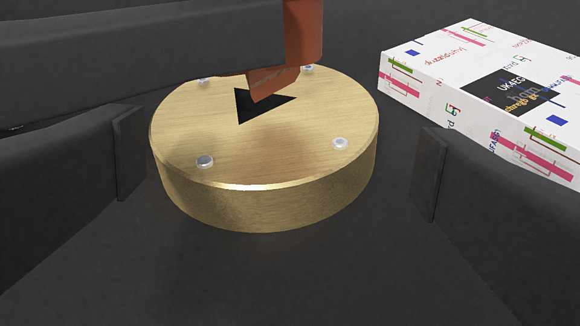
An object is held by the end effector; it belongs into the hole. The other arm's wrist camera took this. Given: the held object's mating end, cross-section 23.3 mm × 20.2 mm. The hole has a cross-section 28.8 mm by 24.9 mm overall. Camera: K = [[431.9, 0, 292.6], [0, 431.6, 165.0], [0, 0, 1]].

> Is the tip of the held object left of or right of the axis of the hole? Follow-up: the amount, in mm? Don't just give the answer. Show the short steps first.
Tip at (265, 86), hole at (256, 102)
Gap along the axis ≈ 10.5 mm
Pushed straight in, it lands at (267, 110)
Its miss has a component of 10.1 px right
Scale that way ≈ 2.54 px/mm
Offset = 10.1 / 2.54 = 4.0 mm
So: 4.0 mm right

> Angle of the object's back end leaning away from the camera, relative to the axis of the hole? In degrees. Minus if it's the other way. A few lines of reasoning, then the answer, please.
If it were straight, the object would be seen about 61° from end-on
It's seen about 57° from end-on
Its back end leans 61 - 57 = 4° closer to the camera, so its tip points farther from the camera
So: -4

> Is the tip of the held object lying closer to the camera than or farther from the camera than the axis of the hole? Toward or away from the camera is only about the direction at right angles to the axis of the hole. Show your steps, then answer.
Tip at (265, 86), hole at (256, 102)
Gap along the axis ≈ 10.5 mm
Pushed straight in, it lands at (267, 110)
Its miss has a component of 8.6 px closer to the camera
Scale that way ≈ 1.35 px/mm
Offset = 8.6 / 1.35 = 6.4 mm
So: closer
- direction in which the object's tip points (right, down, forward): [0.03, 0.73, 0.69]
